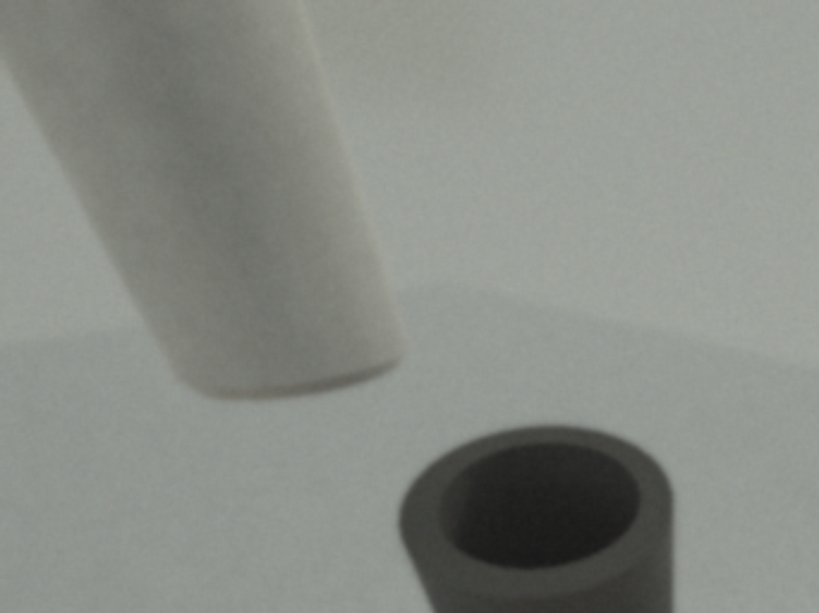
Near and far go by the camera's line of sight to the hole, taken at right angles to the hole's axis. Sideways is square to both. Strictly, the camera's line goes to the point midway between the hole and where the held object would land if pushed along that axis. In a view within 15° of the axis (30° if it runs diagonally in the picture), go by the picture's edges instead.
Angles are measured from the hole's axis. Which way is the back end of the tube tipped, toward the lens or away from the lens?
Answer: Away from the lens

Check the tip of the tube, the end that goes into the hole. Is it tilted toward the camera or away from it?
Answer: Toward the camera

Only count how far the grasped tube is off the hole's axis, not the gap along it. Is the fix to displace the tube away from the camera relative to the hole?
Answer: No

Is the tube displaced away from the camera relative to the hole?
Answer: Yes

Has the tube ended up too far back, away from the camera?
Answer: Yes

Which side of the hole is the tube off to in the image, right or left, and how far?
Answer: Left, 12.4 mm
